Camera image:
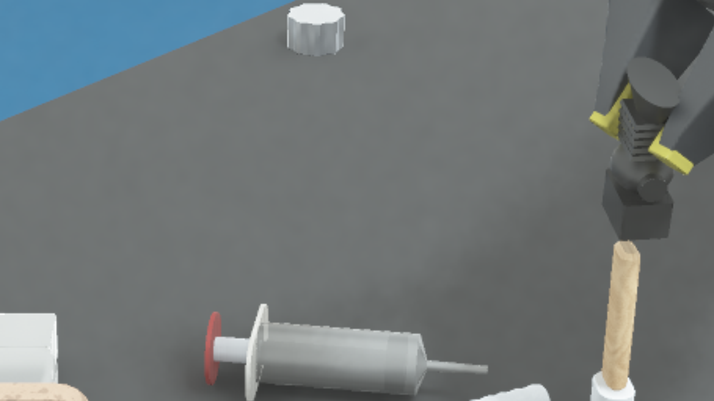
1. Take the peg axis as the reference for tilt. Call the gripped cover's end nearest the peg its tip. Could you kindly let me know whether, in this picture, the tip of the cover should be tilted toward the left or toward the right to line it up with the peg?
The tip should be tilted toward the right.

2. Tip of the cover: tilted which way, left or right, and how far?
2° to the left

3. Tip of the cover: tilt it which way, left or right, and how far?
2° to the right

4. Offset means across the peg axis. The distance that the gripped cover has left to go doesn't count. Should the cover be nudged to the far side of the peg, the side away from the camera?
No

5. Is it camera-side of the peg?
No.

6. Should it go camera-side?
Yes.

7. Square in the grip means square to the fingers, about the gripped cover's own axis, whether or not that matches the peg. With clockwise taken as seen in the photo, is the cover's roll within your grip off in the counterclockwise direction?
No

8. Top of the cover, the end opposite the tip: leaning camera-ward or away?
Camera-ward

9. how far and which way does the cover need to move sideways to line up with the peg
1.2 mm left

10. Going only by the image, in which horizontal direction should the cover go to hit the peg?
Leftward
